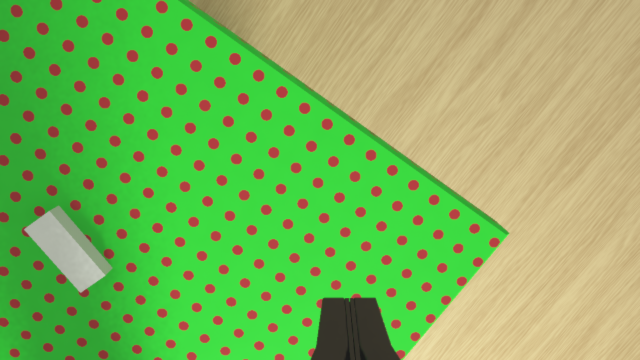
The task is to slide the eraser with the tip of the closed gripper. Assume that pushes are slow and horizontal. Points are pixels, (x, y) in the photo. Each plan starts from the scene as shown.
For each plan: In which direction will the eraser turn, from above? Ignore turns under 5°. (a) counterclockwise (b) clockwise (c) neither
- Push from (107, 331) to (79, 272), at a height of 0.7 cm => c
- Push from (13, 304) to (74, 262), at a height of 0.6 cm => a
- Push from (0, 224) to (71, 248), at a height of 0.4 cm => b
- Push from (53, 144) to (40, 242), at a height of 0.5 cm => a
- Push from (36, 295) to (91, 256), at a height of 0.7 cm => a
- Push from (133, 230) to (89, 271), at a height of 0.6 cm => b
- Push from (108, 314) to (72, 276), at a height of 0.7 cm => b
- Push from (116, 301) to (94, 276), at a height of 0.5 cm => c
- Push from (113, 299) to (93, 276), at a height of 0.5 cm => c
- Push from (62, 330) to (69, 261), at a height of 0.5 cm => a
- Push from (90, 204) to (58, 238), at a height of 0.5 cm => a
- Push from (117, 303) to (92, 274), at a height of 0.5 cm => c
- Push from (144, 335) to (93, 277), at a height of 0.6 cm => c
